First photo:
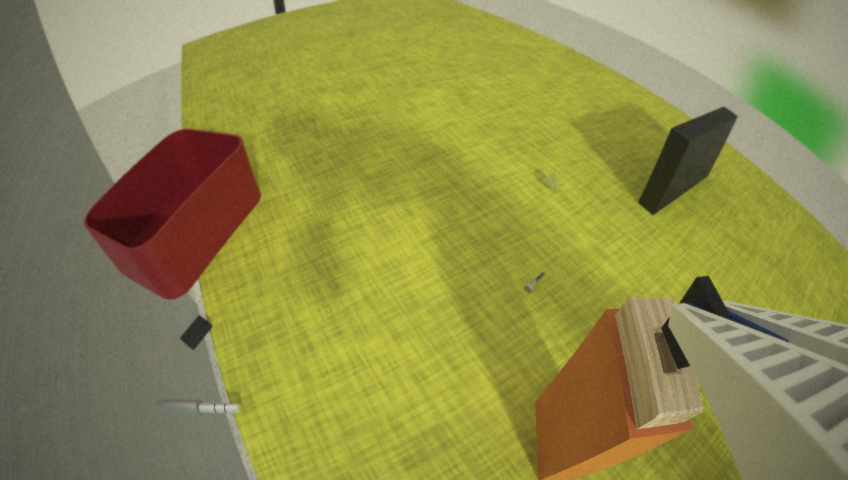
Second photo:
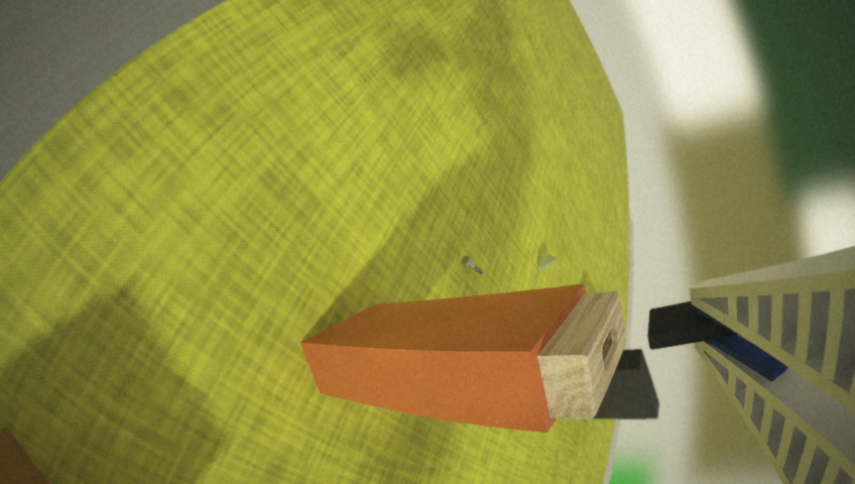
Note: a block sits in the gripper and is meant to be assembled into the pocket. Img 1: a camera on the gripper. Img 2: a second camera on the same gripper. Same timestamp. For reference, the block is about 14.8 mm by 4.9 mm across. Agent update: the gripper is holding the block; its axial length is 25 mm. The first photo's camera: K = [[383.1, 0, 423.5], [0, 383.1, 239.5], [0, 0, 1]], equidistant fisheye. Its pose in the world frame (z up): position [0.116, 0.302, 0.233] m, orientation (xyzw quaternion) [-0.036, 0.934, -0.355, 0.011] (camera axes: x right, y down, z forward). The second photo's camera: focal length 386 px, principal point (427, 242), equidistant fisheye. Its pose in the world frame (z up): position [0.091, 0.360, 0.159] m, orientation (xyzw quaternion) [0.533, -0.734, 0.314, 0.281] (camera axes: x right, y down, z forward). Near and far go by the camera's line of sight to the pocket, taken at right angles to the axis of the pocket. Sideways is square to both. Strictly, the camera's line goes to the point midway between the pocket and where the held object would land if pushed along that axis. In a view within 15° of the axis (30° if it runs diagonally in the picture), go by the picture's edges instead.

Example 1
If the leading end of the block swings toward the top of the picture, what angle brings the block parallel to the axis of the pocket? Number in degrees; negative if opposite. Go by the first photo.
+5
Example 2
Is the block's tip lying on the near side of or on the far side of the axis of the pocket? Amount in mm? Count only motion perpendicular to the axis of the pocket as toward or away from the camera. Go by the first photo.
9.7 mm to the near side
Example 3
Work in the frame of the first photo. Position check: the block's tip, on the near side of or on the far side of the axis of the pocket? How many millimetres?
9.7 mm to the near side
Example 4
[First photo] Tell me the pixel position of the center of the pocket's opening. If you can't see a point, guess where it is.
(667, 350)
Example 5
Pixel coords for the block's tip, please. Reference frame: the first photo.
(674, 347)
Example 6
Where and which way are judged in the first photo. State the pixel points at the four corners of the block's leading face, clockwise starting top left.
(661, 329), (671, 327), (687, 366), (677, 368)
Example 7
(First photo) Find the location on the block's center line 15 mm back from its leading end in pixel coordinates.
(698, 318)
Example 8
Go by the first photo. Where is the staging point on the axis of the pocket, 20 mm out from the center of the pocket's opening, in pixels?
(698, 319)
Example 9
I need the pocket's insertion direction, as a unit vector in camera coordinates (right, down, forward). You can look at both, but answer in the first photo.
[0.00, 0.66, 0.75]
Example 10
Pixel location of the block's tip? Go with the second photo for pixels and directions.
(649, 328)
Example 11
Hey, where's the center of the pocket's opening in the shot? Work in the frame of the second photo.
(610, 346)
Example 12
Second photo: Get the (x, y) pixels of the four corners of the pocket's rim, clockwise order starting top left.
(614, 327), (616, 342), (606, 367), (603, 350)
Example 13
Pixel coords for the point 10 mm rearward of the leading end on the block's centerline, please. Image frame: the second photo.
(683, 322)
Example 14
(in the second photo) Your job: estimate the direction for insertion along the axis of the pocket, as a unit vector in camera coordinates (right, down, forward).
[-0.75, 0.16, 0.65]
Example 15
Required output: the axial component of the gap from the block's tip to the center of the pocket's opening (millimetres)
14.1
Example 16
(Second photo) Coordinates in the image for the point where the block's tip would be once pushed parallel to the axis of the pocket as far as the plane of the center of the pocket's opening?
(602, 332)
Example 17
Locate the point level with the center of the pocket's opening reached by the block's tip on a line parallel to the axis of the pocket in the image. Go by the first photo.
(652, 367)
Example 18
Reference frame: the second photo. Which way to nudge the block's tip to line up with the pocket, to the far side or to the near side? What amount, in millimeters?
8.7 mm to the far side
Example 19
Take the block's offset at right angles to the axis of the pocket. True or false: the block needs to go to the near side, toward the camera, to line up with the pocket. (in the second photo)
False
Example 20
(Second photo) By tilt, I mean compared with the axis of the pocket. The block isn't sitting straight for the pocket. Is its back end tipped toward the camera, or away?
Away
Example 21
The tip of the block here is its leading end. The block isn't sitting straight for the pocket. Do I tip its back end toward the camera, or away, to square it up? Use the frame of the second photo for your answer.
Toward
